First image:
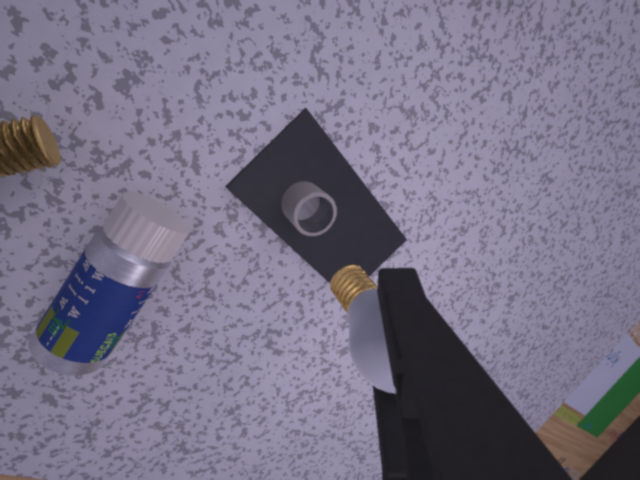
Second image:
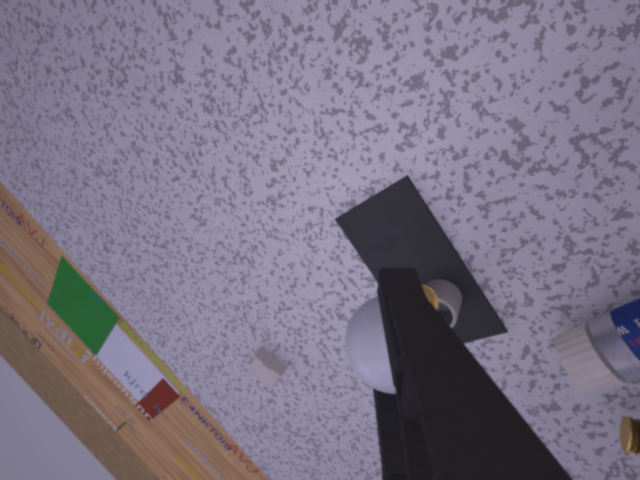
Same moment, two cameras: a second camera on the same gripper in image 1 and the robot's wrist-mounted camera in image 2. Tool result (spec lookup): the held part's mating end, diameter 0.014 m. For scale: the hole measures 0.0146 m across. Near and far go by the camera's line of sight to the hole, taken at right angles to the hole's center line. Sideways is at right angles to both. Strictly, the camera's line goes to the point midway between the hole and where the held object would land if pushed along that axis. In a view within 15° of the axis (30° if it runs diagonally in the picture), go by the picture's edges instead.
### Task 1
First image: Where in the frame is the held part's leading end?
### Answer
[346, 279]

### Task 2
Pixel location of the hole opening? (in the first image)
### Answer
[315, 215]

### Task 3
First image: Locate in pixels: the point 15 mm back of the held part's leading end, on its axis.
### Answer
[368, 306]

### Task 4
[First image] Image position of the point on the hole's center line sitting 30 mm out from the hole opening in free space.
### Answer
[352, 249]

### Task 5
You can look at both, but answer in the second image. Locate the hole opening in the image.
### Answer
[435, 315]

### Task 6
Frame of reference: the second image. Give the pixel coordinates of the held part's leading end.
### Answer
[420, 300]

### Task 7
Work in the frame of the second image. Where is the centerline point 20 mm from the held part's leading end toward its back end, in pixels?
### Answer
[403, 325]

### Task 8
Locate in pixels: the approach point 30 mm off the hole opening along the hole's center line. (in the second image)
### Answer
[418, 362]

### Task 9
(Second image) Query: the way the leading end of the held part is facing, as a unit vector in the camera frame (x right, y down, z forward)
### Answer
[0.49, -0.27, 0.83]

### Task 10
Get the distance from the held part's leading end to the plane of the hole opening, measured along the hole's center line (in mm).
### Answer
18.4 mm

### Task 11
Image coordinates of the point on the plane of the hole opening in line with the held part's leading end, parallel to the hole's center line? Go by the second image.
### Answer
[431, 275]

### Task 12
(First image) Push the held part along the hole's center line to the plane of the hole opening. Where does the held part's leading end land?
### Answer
[325, 256]

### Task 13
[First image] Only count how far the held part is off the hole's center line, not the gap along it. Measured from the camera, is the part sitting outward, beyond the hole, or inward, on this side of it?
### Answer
Outward

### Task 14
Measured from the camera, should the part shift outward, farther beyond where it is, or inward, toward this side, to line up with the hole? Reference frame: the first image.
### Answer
Inward

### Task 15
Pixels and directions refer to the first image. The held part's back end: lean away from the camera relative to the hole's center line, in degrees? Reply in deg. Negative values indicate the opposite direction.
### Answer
9

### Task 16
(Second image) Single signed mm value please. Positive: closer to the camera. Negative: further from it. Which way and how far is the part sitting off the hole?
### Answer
17.9

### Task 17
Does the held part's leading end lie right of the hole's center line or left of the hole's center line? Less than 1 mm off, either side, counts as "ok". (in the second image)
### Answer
Left
